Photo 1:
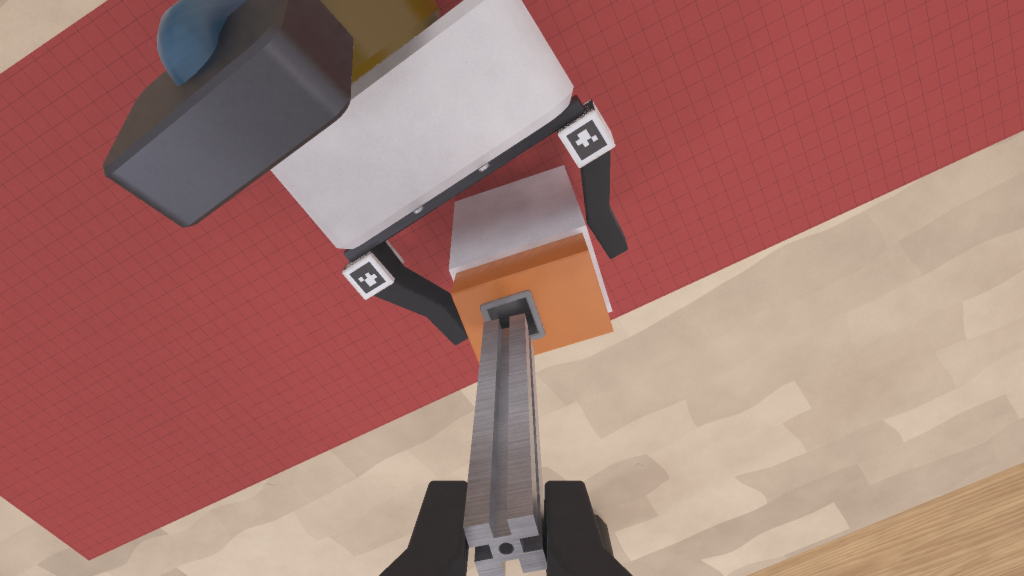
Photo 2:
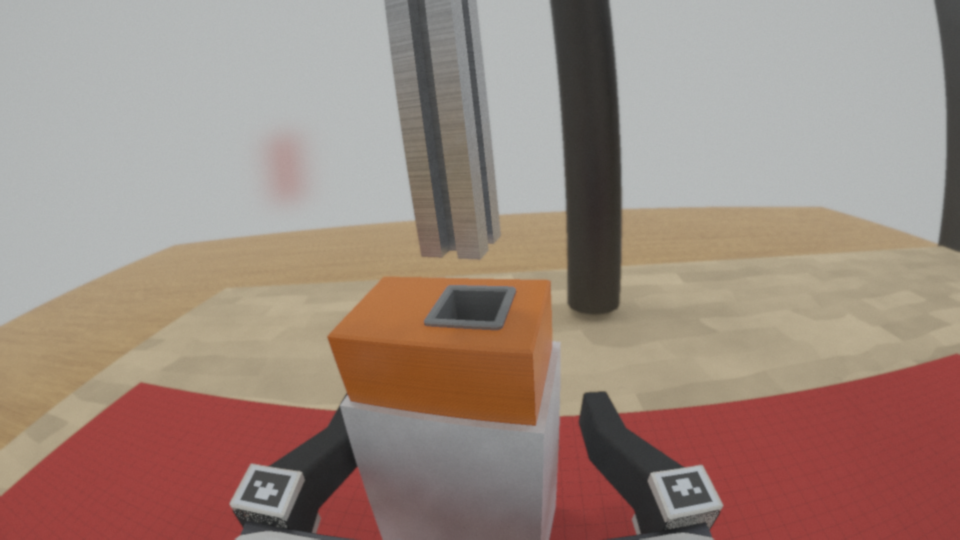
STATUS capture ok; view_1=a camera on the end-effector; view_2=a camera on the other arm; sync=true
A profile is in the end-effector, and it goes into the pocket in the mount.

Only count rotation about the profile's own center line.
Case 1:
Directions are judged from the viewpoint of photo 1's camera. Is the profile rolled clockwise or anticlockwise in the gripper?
Anticlockwise

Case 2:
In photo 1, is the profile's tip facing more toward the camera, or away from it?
Away

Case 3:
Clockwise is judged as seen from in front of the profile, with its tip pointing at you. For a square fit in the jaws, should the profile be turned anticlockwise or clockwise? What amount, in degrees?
Anticlockwise, 13°

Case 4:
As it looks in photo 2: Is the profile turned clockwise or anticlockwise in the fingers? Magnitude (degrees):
Anticlockwise, 13°
